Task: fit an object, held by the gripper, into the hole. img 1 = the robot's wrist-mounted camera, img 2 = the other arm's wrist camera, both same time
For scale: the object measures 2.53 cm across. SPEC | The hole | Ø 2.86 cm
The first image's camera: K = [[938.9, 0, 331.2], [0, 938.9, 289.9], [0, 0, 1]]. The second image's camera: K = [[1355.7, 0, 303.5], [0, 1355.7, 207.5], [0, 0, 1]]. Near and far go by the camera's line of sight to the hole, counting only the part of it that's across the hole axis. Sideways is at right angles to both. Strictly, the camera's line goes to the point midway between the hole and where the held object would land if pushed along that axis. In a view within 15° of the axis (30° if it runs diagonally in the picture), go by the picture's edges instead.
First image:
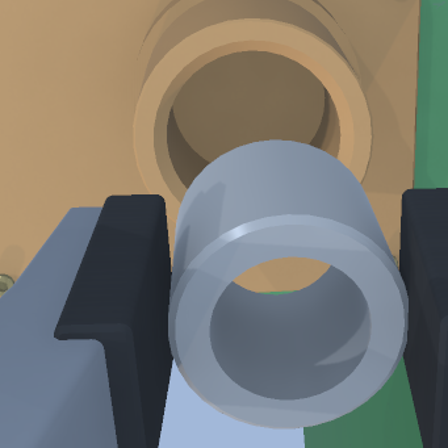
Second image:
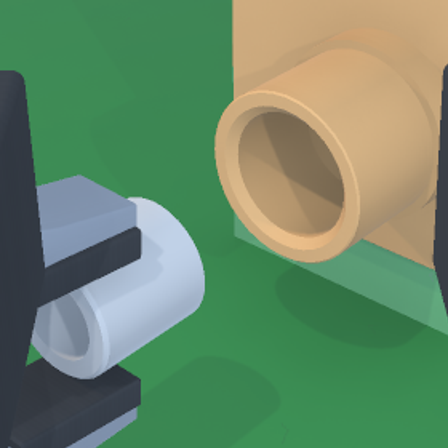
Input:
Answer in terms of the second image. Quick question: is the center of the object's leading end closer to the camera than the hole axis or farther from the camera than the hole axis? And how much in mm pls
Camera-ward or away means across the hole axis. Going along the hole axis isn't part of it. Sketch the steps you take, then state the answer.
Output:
The second image: leading end at [155, 258], hole at [283, 179]
The first image: leading end at [275, 235], hole at [255, 141]
Let g be the gap along the axis, d the offset away from the second image's camera, and s the offset downward in the second image
s ≈ 0.1 mm
In the second image it looks 28.7 mm out along the axis: 0.74 g + 0.67 d = 28.7
In the first image it looks 0.9 mm across the axis (right is positive): 0.61 d + 0.79 s = 0.9
Solving: g = 37.6 mm, d = 1.3 mm
Answer: 1.3 mm farther
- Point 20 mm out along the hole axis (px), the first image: [261, 183]
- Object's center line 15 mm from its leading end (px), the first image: [284, 286]
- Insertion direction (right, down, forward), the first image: [-0.12, -0.44, 0.89]
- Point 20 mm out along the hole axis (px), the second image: [220, 217]
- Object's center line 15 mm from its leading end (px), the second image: [99, 292]
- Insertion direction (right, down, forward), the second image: [0.62, -0.40, 0.67]
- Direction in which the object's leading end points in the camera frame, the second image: [0.62, -0.40, 0.67]
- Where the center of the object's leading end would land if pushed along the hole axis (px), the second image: [280, 182]
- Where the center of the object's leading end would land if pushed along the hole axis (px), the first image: [261, 146]
